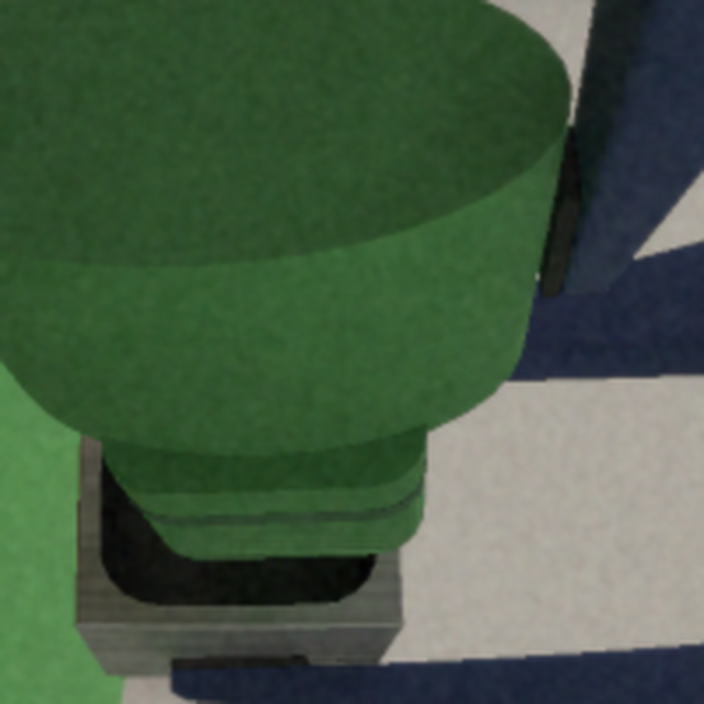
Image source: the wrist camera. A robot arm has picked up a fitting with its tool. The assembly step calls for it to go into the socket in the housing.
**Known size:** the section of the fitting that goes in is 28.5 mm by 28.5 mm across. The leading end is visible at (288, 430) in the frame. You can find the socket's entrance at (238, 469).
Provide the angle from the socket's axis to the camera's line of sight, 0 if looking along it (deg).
15.8
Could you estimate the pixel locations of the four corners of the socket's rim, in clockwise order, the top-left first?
(104, 340), (370, 341), (380, 603), (98, 604)
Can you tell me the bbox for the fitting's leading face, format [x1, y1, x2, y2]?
[163, 308, 420, 556]
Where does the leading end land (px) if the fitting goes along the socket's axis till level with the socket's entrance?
(284, 469)
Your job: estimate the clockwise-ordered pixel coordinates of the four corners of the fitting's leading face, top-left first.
(166, 317), (409, 308), (420, 548), (163, 556)
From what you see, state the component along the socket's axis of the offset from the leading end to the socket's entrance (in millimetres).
15.4
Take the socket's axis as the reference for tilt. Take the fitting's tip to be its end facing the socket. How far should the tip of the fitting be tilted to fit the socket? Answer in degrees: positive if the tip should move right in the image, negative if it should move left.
-6.8°
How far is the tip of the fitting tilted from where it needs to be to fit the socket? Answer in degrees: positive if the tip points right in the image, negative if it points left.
+6.8°
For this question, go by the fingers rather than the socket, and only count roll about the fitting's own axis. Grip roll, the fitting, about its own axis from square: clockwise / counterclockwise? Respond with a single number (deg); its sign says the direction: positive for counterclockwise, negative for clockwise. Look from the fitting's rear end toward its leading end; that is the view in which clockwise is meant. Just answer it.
0.0
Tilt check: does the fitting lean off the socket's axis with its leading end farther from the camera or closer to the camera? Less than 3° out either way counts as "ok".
ok
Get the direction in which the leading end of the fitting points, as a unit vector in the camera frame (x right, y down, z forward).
[0.03, 0.39, 0.92]
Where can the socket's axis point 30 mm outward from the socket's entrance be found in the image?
(239, 386)
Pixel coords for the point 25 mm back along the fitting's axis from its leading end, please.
(266, 352)
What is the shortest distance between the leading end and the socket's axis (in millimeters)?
5.4
